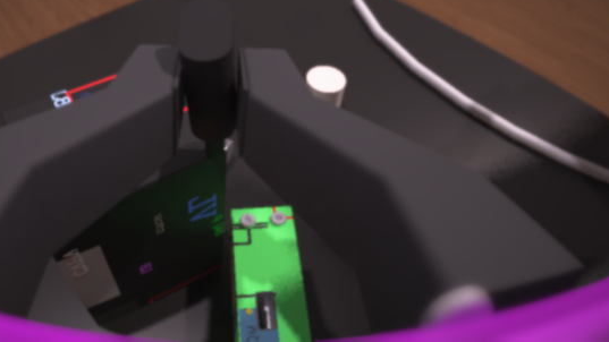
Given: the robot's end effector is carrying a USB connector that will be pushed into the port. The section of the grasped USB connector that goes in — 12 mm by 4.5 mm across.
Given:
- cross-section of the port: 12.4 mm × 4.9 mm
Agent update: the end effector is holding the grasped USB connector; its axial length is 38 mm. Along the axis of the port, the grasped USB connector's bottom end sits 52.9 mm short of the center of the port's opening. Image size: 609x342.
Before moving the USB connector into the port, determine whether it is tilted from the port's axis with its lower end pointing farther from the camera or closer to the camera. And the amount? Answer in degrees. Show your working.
Lower end at (216, 139)
30 mm back along its center line: (208, 55)
If it were straight, that would be at (216, 42)
The difference has a component of 11.8 px closer to the camera
At about 2.97 px/mm, that's 11.8 / 2.97 = 4.0 mm
Its rear end leans asin(4.0 / 30) = 8° that way, so its lower end points farther from the camera
Answer: 8° farther
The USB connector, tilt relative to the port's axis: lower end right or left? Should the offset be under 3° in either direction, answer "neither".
neither
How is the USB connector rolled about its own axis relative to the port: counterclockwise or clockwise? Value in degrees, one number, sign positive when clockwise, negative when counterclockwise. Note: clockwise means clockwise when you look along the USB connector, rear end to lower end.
3
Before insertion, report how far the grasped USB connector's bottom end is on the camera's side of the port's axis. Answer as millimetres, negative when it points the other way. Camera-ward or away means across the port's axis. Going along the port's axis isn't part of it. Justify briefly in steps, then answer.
Lower end at (216, 139), port at (266, 310)
Gap along the axis ≈ 52.9 mm
Pushed straight in, it lands at (215, 240)
Its miss has a component of 64.8 px farther from the camera
Scale that way ≈ 2.7 px/mm
Offset = 64.8 / 2.7 = 24.0 mm
Answer: -24.0
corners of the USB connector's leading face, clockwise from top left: (208, 120), (225, 120), (225, 159), (206, 159)
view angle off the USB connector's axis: 34°
